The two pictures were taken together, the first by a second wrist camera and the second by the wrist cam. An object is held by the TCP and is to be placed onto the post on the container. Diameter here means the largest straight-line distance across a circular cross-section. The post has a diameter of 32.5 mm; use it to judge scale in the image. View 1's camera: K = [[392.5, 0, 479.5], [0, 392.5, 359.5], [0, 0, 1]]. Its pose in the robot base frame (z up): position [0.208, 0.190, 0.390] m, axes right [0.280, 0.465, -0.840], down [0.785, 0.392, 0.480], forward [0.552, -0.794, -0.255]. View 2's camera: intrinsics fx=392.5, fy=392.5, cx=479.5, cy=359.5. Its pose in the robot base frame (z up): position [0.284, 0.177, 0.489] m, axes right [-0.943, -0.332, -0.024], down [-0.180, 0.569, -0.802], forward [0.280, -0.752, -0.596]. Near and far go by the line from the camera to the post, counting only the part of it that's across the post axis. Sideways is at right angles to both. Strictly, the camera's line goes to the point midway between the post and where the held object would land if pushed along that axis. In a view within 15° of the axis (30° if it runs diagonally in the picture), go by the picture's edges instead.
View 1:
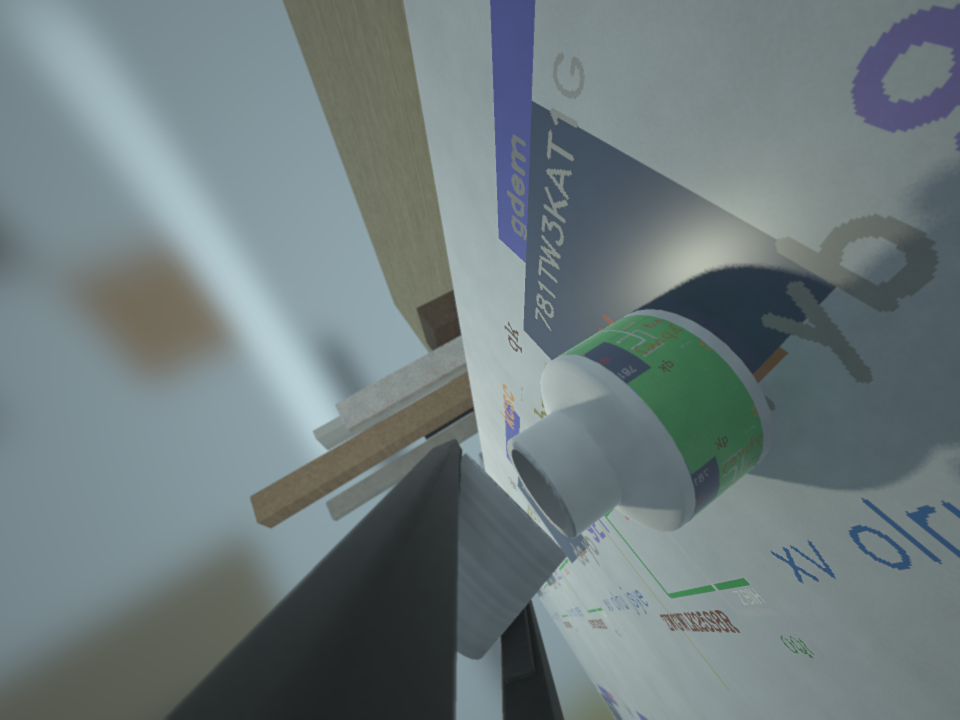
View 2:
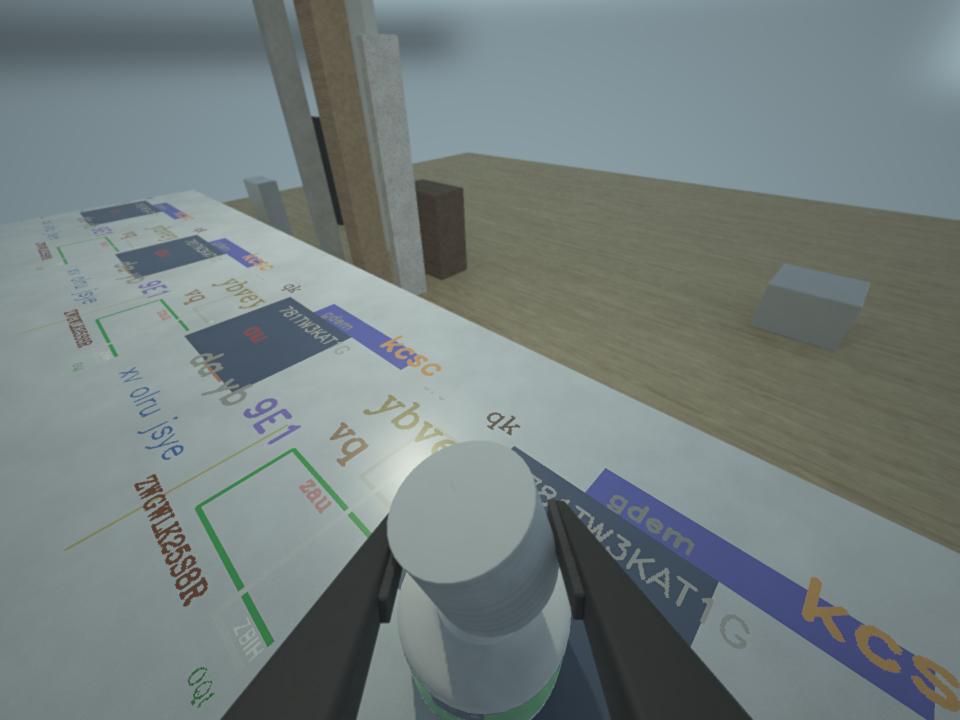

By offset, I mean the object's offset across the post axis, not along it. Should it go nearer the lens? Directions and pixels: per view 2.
No
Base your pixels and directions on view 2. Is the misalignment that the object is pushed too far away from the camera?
No
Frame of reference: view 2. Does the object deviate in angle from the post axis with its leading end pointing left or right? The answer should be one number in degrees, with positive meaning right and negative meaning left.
15
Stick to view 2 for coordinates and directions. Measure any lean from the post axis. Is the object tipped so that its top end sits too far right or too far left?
left
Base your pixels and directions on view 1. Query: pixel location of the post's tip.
[537, 488]
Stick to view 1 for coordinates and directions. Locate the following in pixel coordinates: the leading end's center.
[514, 501]
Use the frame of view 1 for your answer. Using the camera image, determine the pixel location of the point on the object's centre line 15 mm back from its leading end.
[476, 543]
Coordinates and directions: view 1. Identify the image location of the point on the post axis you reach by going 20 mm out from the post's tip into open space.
[480, 528]
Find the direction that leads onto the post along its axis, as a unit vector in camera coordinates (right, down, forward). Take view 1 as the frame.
[0.84, -0.48, 0.26]
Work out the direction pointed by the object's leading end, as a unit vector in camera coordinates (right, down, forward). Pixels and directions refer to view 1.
[0.70, -0.69, 0.18]
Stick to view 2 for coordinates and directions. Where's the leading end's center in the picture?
[493, 561]
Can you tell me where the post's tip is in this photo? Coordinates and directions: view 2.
[482, 563]
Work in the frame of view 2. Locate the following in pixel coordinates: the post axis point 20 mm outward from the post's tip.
[480, 528]
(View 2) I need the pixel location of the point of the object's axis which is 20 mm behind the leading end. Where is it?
[473, 525]
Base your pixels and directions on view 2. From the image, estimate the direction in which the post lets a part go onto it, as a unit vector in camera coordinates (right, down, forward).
[0.02, 0.80, 0.60]
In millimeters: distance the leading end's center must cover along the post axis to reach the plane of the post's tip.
8.5 mm
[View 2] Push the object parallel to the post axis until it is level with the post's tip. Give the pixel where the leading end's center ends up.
[494, 575]
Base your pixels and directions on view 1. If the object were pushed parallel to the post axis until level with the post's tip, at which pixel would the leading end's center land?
[538, 484]
